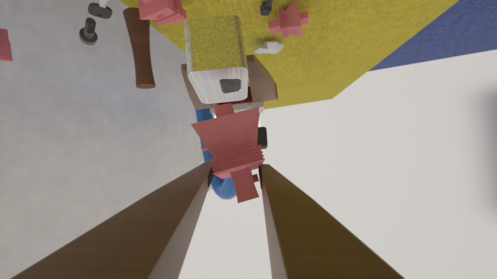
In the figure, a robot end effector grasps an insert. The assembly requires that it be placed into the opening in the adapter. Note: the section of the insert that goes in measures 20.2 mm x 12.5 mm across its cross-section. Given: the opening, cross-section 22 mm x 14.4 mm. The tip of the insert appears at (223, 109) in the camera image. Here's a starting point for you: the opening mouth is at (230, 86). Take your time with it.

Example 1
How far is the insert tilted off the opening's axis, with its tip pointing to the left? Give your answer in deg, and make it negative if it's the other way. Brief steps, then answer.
Tip at (223, 109)
50 mm back along its center line: (242, 179)
If it were straight, that would be at (231, 181)
The difference has a component of 11.9 px to the right
At about 1.54 px/mm, that's 11.9 / 1.54 = 7.7 mm
Its back end leans asin(7.7 / 50) = 9° that way, so its tip points to the left
Answer: 9

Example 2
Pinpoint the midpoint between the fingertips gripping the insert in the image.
(237, 166)

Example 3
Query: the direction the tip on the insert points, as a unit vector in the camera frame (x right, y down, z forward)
[-0.27, -0.93, 0.23]

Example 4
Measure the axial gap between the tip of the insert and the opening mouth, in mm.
16.5 mm

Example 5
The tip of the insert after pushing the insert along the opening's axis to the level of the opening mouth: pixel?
(221, 87)
